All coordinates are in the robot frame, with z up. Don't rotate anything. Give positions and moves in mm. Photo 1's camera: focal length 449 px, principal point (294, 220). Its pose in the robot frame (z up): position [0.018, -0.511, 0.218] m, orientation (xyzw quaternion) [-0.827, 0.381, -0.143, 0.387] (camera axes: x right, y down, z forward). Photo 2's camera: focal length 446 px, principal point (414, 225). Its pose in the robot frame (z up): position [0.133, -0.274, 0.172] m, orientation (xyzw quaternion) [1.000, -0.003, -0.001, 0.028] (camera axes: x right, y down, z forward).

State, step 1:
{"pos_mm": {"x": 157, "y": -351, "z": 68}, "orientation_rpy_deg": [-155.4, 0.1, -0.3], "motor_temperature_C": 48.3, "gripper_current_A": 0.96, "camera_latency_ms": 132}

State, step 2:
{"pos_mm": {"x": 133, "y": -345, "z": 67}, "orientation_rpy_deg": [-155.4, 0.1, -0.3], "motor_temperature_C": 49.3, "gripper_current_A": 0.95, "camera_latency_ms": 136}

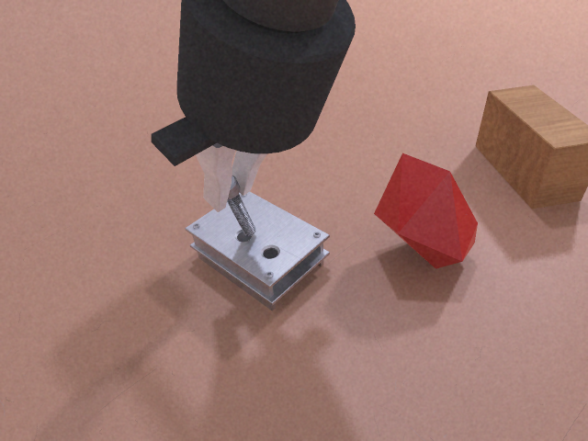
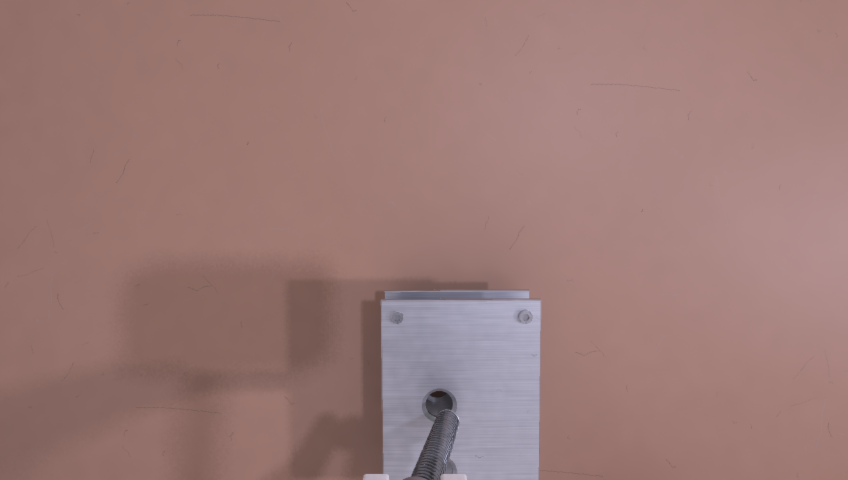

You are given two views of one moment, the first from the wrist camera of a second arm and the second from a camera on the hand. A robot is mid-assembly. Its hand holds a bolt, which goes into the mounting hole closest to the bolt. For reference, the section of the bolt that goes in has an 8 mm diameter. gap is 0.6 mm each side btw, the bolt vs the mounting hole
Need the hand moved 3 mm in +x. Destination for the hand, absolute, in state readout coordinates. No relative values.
{"x": 136, "y": -345, "z": 67}

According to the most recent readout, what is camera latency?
136 ms
